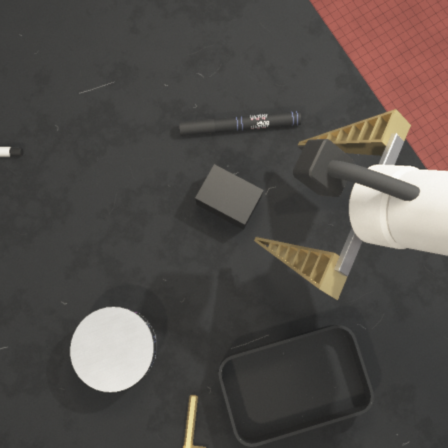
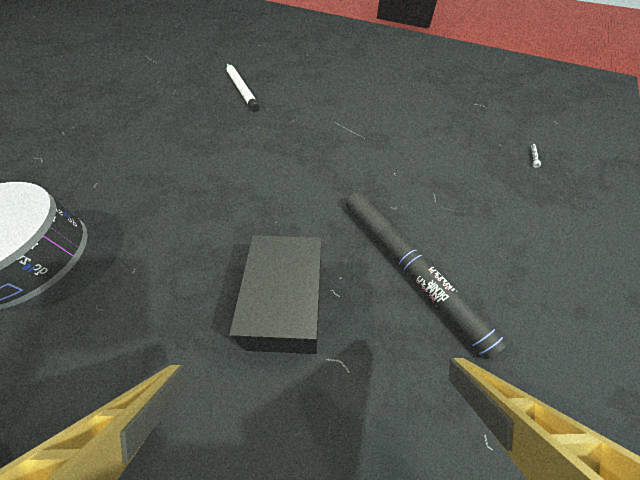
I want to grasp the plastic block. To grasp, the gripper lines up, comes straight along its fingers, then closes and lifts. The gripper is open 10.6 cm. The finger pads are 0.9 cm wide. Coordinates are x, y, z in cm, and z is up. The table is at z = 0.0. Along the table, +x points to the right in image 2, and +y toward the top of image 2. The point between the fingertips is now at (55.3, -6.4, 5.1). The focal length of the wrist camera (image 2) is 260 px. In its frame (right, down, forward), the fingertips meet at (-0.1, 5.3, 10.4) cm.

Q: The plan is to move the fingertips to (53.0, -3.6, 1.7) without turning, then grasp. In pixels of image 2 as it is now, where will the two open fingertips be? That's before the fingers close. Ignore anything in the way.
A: (184, 329) and (371, 325)

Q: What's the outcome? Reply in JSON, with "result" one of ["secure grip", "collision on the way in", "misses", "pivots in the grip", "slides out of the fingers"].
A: {"result": "secure grip"}

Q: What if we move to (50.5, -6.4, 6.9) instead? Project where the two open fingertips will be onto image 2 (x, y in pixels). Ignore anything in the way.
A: (22, 368) and (332, 360)
